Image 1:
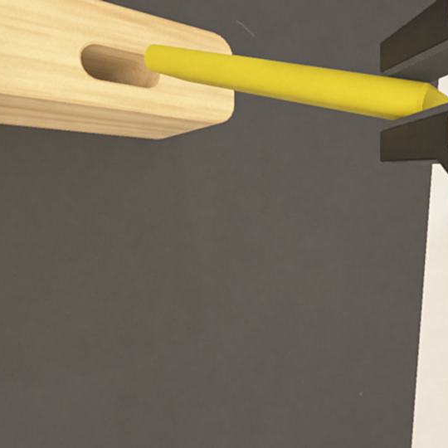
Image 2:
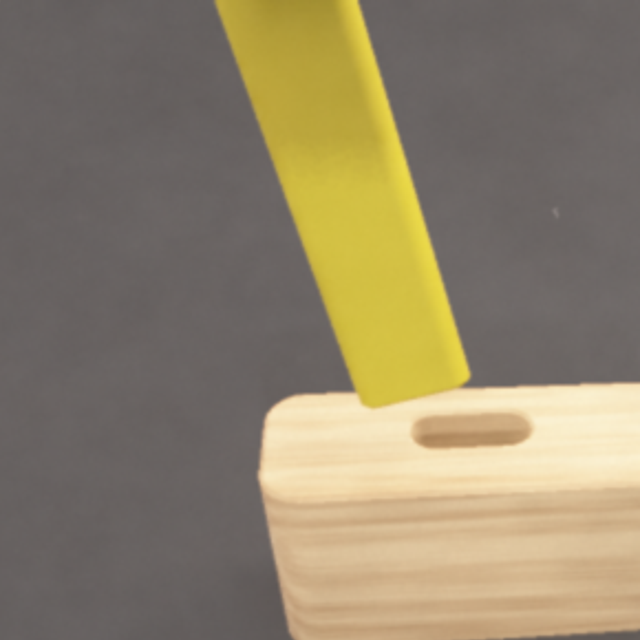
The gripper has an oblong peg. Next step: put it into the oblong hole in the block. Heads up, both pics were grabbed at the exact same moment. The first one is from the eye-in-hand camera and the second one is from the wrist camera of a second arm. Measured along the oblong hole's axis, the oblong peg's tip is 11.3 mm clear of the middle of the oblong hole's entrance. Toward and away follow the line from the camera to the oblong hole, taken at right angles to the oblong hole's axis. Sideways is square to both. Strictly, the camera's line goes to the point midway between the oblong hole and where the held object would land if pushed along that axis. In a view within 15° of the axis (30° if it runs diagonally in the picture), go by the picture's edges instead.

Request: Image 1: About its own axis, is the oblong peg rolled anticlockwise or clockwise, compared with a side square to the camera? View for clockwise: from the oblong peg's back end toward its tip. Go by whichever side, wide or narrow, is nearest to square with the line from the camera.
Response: clockwise

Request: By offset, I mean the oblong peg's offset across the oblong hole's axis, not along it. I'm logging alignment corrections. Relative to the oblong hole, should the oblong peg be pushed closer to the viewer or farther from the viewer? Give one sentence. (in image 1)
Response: It should be pushed closer to the viewer.

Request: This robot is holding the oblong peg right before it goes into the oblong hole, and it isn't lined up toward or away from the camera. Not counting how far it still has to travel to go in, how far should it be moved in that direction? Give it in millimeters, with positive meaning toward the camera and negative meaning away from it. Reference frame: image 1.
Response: +10.4 mm

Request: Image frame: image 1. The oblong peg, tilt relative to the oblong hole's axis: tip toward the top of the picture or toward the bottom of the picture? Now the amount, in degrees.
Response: up, 21.9°

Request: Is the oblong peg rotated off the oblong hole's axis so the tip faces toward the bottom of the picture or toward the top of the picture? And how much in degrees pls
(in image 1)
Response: up, 21.9°

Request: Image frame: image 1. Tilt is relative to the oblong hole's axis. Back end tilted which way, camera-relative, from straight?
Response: Away from the camera.

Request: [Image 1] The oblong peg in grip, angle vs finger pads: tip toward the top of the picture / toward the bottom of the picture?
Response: up

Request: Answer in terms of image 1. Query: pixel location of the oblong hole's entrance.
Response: (123, 66)

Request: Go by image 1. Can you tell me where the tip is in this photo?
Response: (171, 63)

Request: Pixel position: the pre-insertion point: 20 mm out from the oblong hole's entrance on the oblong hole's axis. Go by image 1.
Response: (150, 51)

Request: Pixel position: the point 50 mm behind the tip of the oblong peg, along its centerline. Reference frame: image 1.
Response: (286, 82)

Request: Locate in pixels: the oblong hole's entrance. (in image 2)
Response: (470, 427)

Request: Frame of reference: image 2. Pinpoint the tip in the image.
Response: (416, 393)

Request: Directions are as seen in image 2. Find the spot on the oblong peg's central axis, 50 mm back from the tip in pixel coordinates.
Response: (341, 167)

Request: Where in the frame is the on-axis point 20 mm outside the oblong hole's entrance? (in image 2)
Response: (470, 357)

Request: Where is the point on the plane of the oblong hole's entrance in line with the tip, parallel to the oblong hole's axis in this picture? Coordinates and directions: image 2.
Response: (418, 432)

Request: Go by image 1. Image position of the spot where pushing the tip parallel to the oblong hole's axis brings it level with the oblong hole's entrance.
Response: (155, 70)

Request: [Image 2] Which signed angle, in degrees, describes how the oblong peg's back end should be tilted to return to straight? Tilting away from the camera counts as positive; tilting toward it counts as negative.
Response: -16.6°

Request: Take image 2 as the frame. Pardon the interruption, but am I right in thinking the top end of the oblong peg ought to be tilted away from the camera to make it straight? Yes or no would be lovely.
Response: No
